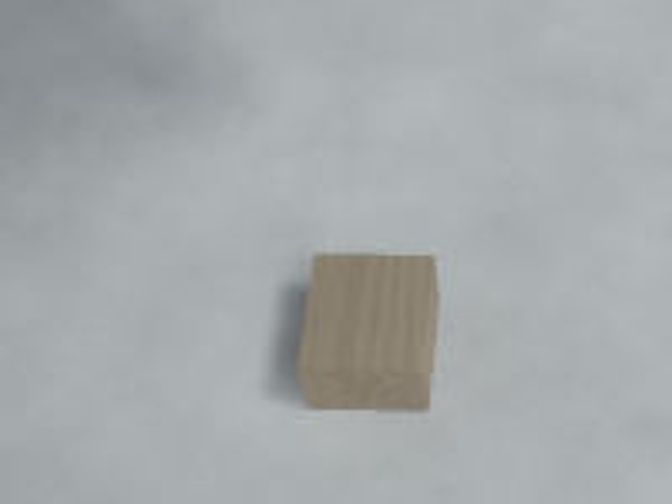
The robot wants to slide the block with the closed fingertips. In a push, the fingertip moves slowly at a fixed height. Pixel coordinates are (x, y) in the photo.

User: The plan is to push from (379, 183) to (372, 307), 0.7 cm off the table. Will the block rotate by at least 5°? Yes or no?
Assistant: No
